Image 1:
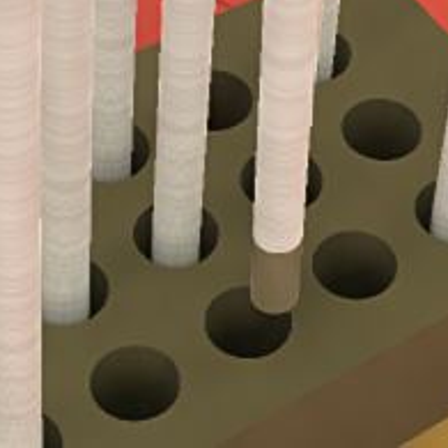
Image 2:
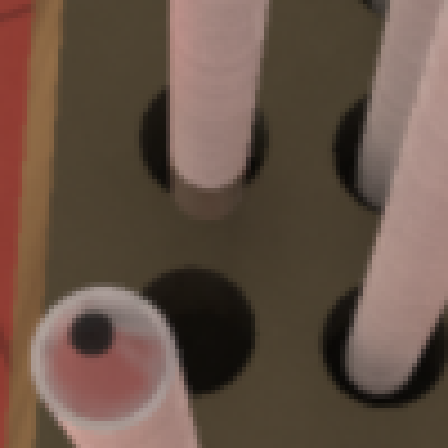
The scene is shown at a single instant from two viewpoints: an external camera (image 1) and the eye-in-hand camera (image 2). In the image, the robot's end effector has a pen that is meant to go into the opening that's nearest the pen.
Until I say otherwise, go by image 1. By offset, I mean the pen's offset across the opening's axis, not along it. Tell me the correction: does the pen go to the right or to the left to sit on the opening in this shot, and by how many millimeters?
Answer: To the left, 3.5 millimeters
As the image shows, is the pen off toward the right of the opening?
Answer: Yes
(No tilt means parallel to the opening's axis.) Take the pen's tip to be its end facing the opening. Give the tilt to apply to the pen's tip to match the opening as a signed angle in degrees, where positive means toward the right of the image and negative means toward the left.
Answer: -2°
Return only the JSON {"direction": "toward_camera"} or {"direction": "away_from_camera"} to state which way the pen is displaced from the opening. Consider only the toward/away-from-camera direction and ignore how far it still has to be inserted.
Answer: {"direction": "away_from_camera"}
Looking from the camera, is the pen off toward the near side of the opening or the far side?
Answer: Far side
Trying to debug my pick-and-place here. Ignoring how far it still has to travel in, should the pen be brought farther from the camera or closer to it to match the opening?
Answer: Closer
